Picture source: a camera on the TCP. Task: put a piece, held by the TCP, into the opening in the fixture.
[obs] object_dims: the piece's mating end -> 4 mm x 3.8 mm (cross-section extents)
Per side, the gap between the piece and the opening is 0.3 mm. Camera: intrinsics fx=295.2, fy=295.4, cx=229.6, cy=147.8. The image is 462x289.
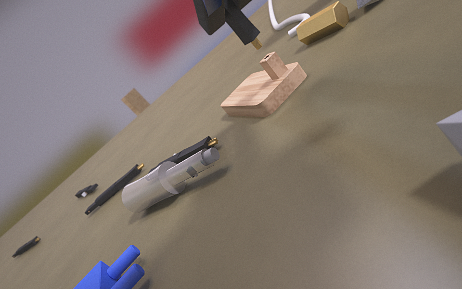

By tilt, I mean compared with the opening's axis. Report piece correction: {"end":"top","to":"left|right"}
{"end":"top","to":"right"}
